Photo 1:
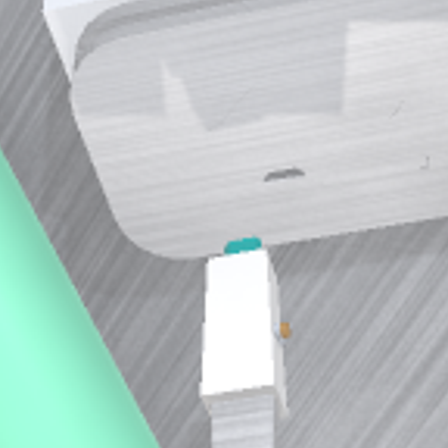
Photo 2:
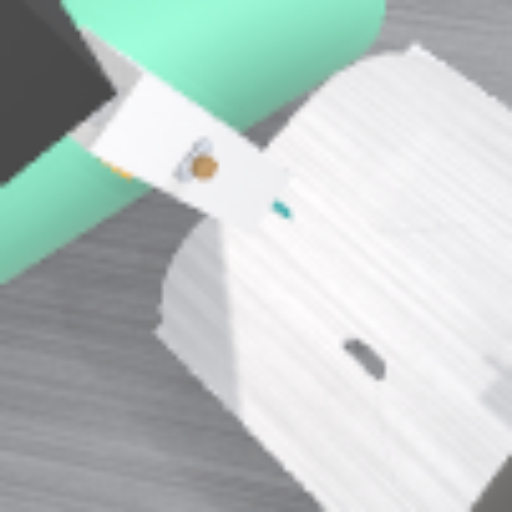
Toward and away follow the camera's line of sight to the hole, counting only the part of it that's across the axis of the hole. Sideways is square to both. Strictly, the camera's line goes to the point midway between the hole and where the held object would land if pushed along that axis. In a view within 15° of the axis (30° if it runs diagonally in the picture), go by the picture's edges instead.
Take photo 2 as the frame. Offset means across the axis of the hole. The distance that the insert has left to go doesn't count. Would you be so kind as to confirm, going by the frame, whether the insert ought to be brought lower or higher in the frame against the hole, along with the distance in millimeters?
Lower, 5.5 mm

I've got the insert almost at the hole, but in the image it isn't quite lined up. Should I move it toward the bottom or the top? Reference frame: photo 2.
bottom

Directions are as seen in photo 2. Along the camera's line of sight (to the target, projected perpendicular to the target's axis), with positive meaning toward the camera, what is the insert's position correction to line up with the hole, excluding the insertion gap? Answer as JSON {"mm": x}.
{"mm": 4.6}

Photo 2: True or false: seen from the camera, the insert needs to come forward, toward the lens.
True

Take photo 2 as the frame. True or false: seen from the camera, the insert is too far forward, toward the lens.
False

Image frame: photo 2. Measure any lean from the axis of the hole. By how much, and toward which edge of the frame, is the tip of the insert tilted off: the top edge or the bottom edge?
6° toward the top edge

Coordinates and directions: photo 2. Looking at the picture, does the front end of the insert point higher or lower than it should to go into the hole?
higher

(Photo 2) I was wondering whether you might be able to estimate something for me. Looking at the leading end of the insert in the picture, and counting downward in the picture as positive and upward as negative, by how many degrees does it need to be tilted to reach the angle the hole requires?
+6°
